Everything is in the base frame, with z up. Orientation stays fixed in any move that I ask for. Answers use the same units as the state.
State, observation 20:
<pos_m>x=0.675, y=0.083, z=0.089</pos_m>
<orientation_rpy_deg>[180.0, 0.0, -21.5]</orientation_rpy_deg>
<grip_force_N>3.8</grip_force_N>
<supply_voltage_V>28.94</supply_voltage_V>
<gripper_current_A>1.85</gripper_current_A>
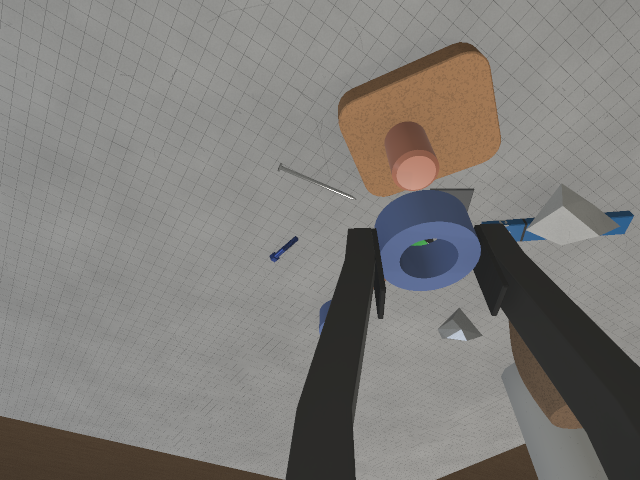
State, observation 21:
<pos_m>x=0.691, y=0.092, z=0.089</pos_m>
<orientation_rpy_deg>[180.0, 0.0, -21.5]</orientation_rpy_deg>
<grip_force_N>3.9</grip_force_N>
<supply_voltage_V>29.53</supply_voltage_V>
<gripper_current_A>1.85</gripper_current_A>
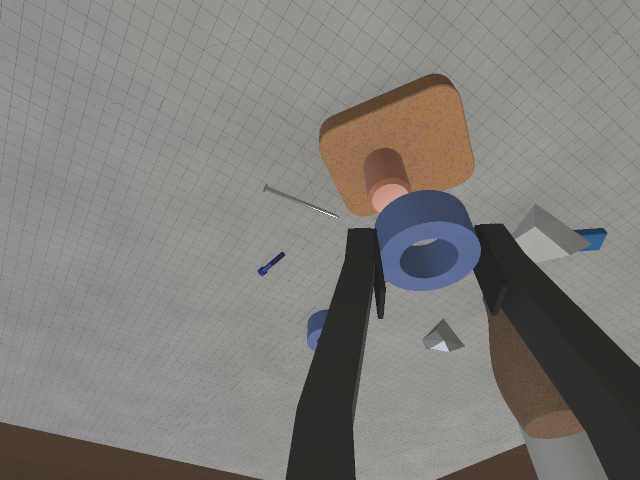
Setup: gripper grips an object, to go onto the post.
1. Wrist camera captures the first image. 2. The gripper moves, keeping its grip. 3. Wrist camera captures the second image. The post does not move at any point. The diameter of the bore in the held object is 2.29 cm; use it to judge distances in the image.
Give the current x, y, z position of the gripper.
x=0.691, y=0.092, z=0.089
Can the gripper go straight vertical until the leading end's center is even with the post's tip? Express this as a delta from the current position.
x=0.000, y=0.000, z=-0.029
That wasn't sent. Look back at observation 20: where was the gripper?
x=0.675, y=0.083, z=0.089
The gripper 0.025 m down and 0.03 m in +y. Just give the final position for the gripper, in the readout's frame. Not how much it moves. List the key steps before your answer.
Now at x=0.691, y=0.092, z=0.089
Move by x=0.000, y=0.030, z=-0.025
x: 0.691 + 0.000 = 0.691
y: 0.092 + 0.030 = 0.122
z: 0.089 - 0.025 = 0.064
Answer: x=0.691, y=0.122, z=0.064
